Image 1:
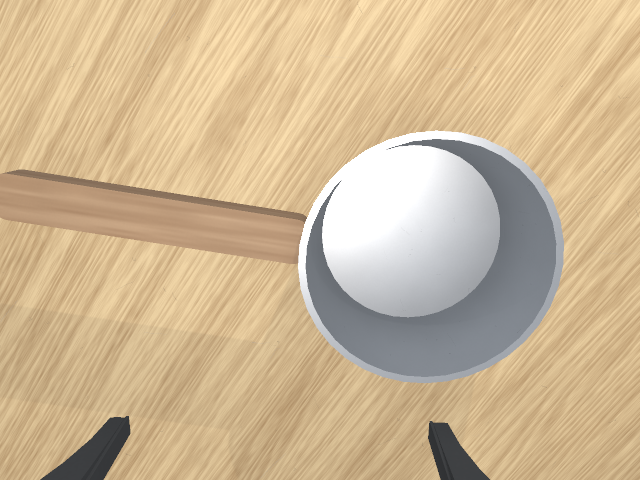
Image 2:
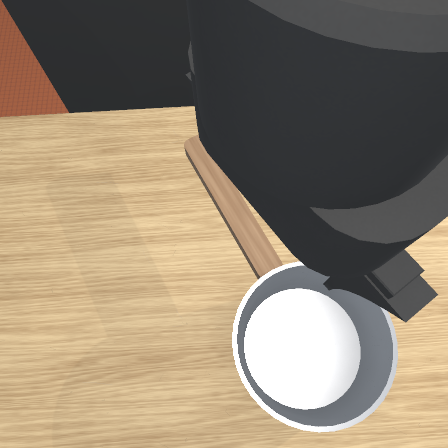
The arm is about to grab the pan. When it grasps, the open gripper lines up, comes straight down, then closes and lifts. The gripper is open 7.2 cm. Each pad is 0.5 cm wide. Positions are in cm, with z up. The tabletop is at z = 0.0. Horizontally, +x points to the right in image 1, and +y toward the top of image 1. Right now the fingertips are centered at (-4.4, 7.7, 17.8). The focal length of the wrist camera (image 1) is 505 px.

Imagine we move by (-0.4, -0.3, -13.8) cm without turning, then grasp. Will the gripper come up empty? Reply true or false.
false

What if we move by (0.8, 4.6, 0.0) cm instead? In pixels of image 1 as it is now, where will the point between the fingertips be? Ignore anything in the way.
(311, 243)

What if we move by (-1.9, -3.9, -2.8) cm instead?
(229, 479)

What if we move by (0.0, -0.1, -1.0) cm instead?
(281, 406)

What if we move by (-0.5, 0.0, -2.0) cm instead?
(267, 383)

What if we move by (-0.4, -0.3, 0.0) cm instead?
(263, 439)

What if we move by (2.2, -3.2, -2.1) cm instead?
(362, 478)
